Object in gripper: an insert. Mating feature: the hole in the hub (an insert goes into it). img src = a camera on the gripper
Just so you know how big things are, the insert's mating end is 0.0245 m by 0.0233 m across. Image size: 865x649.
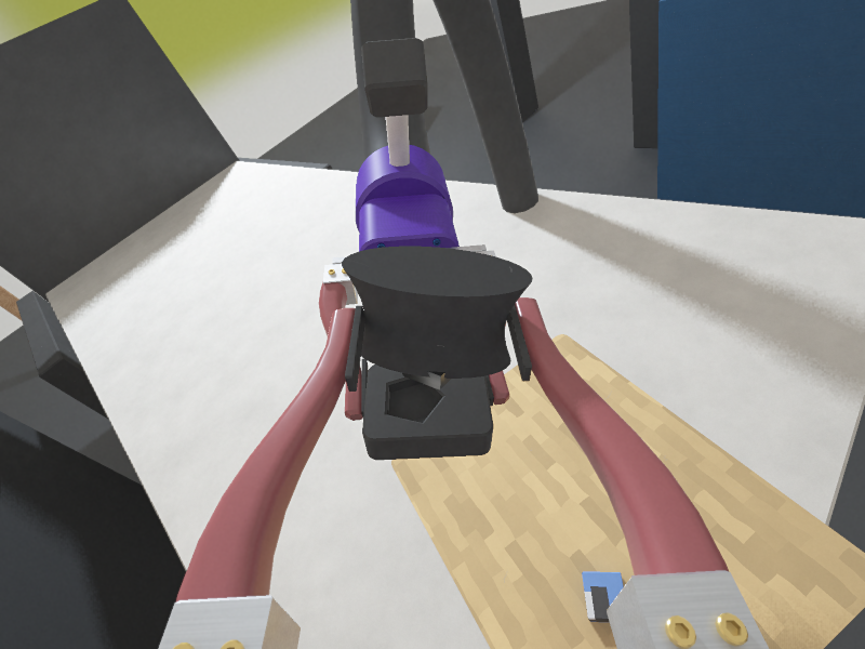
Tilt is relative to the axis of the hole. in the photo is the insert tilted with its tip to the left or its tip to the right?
left
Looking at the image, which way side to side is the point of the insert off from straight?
Left
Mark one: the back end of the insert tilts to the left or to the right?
right
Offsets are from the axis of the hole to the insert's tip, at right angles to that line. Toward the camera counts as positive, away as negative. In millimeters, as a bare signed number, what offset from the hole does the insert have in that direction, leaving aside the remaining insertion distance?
6
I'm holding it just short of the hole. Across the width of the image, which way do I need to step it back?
To the left.
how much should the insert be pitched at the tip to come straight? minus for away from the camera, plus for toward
+4.3°
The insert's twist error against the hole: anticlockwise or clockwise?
The twist error is clockwise.
